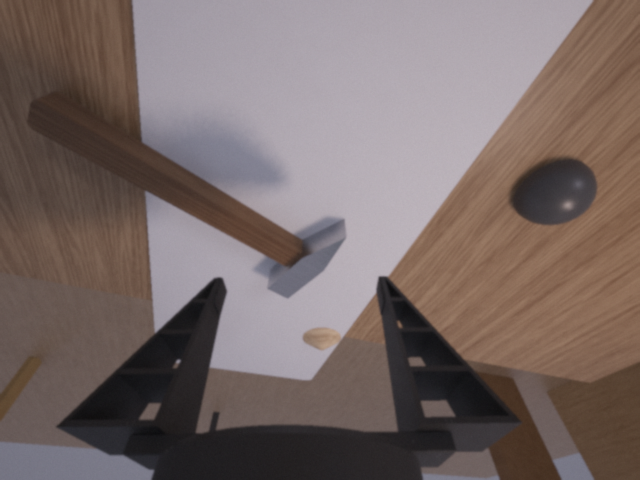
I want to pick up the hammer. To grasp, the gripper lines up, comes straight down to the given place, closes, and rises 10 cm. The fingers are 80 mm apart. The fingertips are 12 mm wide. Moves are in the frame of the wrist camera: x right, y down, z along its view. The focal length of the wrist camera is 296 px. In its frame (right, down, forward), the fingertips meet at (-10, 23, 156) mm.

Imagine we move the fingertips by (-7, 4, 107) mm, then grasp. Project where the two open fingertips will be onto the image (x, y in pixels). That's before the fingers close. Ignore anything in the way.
(256, 271) and (346, 270)

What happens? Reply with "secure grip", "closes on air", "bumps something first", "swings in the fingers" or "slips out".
secure grip

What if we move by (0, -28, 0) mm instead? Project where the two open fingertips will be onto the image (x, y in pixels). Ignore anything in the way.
(225, 232) and (376, 230)

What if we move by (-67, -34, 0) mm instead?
(97, 219) and (249, 218)
